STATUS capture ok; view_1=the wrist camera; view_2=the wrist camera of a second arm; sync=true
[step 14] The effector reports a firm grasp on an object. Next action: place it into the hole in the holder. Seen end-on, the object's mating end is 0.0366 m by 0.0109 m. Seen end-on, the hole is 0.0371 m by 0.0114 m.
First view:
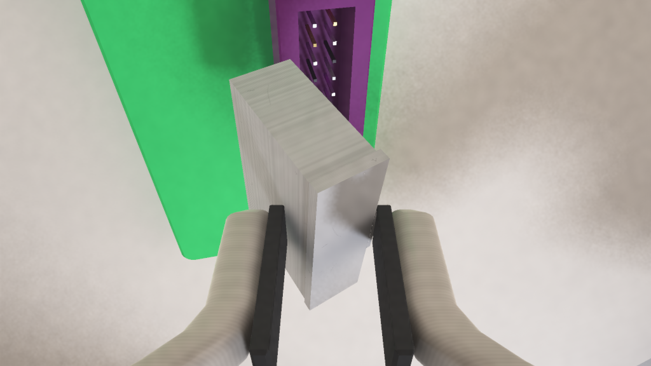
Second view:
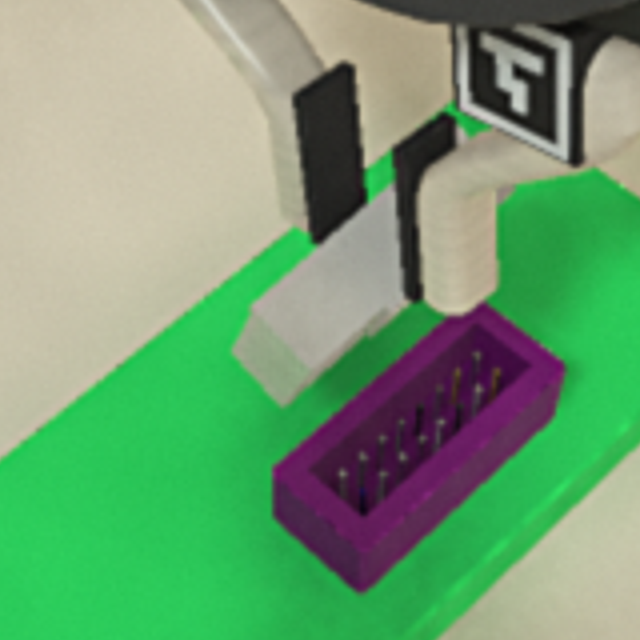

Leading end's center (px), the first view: (265, 145)
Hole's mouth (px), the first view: (326, 91)
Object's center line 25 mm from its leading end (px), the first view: (337, 242)
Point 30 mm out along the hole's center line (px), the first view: (363, 185)
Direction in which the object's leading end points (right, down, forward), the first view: [-0.54, -0.68, 0.49]
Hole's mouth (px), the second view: (422, 416)
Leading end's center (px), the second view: (348, 299)
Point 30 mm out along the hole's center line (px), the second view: (435, 300)
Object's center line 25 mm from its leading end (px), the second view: (384, 248)
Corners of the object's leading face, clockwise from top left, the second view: (230, 352), (410, 194), (461, 248), (282, 408)
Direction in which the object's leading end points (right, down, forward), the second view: [-0.15, 0.23, 0.96]
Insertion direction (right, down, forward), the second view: [0.01, 0.55, 0.84]
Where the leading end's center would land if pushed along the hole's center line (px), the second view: (345, 357)
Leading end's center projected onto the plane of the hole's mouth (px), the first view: (257, 101)
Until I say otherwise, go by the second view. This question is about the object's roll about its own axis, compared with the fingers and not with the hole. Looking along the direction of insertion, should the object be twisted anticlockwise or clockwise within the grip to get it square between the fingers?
anticlockwise
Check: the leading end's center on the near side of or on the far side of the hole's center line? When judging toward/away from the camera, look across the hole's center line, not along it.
Far side
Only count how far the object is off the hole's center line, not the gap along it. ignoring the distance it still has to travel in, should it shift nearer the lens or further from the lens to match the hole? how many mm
nearer the lens, 9 mm
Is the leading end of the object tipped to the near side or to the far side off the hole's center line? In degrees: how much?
Far side, 19°
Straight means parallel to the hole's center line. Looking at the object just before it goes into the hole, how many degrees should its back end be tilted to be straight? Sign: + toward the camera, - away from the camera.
-19°
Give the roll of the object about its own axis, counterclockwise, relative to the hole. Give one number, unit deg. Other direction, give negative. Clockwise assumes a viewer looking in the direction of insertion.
0
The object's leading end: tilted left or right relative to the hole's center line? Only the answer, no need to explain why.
Left
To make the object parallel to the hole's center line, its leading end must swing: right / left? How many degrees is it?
Right, 11°
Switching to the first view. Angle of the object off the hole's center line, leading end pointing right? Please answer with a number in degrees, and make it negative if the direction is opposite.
-19
